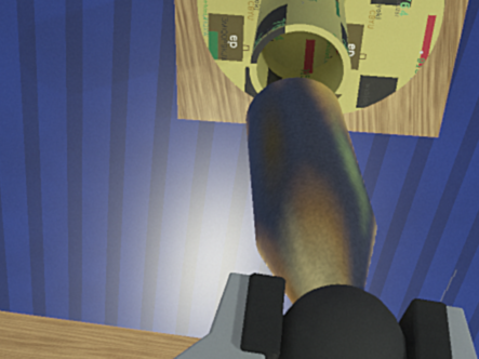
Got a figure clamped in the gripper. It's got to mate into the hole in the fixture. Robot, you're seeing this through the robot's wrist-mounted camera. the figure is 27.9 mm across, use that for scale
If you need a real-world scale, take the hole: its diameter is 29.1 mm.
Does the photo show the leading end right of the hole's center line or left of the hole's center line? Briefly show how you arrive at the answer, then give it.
Leading end at (293, 118), hole at (300, 70)
Gap along the axis ≈ 31.5 mm
Pushed straight in, it lands at (296, 66)
Its miss has a component of 4.2 px left
Scale that way ≈ 3.02 px/mm
Offset = 4.2 / 3.02 = 1.4 mm
Final answer: left

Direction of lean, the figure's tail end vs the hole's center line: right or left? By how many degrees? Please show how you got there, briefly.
Leading end at (293, 118)
50 mm back along its center line: (317, 241)
If it were straight, that would be at (288, 238)
The difference has a component of 29.7 px right
At about 4.45 px/mm, that's 29.7 / 4.45 = 6.7 mm
Its tail end leans asin(6.7 / 50) = 8° that way, so its leading end points left
Final answer: 8 degrees right

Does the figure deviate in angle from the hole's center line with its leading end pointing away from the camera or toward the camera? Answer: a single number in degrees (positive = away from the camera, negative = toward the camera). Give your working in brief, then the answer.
If it were straight, the figure would be seen about 33° from end-on
It's seen about 34° from end-on
Its tail end leans 34 - 33 = 1° away from the camera, so its leading end points toward the camera
Final answer: -1

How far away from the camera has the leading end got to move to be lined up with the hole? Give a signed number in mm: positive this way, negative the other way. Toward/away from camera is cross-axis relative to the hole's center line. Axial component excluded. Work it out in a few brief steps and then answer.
Leading end at (293, 118), hole at (300, 70)
Gap along the axis ≈ 31.5 mm
Pushed straight in, it lands at (296, 66)
Its miss has a component of 3.8 px toward the camera
Scale that way ≈ 2.66 px/mm
Offset = 3.8 / 2.66 = 1.4 mm
Final answer: 1.4

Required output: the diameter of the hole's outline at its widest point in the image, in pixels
87

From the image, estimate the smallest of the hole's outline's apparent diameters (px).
77

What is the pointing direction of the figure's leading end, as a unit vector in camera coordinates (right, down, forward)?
[-0.11, -0.53, 0.84]

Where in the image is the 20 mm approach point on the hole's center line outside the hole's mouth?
(299, 101)

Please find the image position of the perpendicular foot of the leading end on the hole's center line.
(298, 122)

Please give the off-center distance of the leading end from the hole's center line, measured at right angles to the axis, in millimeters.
2.0
